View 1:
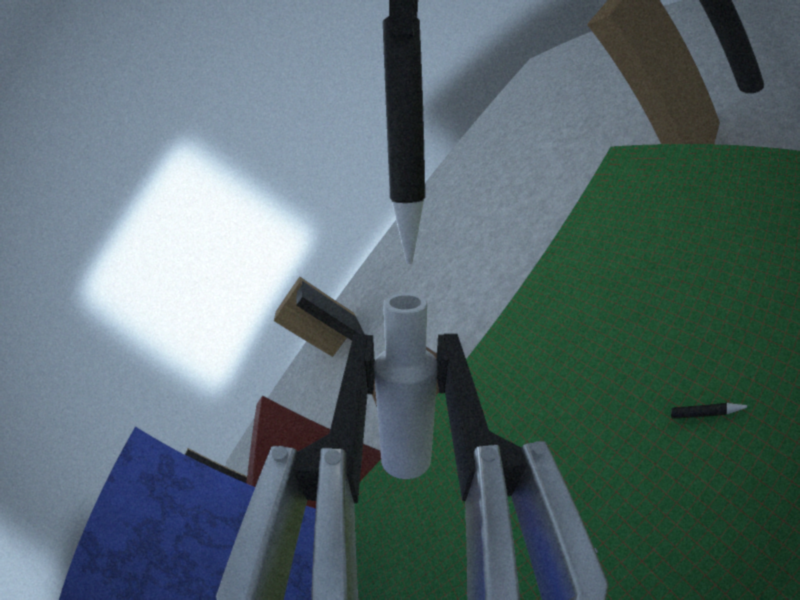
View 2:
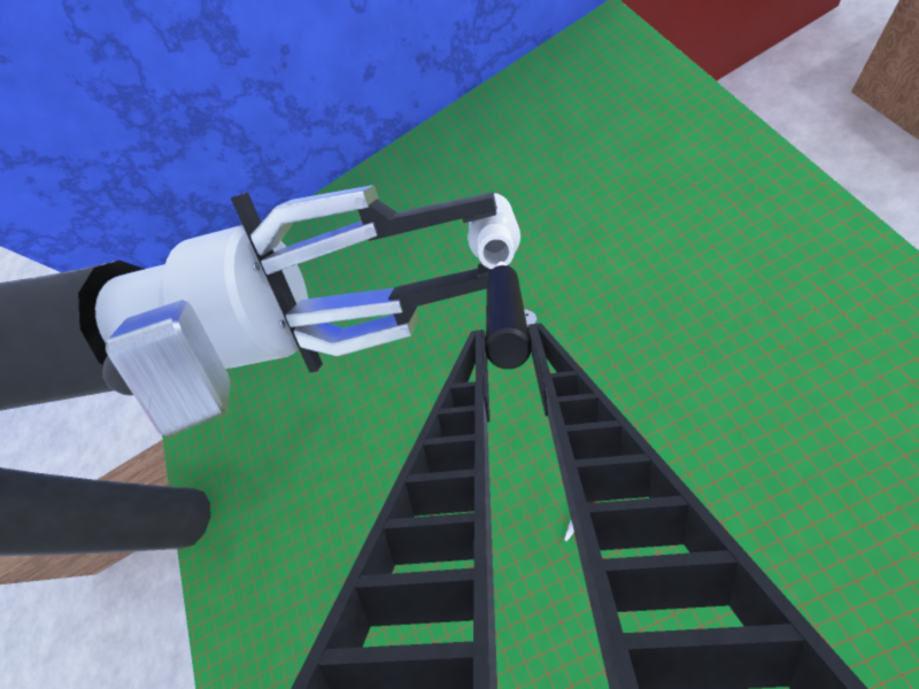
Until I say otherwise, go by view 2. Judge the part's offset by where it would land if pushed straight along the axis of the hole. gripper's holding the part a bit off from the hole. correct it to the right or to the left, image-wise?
to the left
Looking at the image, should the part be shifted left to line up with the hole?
Yes
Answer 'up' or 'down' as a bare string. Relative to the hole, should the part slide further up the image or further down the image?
up
